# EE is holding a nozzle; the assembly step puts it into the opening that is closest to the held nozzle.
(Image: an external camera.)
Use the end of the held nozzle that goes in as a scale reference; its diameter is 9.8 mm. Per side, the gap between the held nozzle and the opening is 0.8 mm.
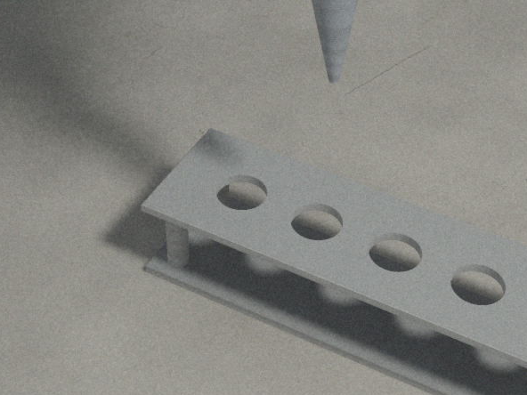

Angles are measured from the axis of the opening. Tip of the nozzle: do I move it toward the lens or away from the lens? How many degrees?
Away from the lens, 9°

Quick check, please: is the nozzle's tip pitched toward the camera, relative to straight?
Yes

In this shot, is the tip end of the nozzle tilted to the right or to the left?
It's tilted to the right.

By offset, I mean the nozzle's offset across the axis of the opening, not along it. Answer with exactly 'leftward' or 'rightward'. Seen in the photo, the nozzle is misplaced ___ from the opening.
rightward
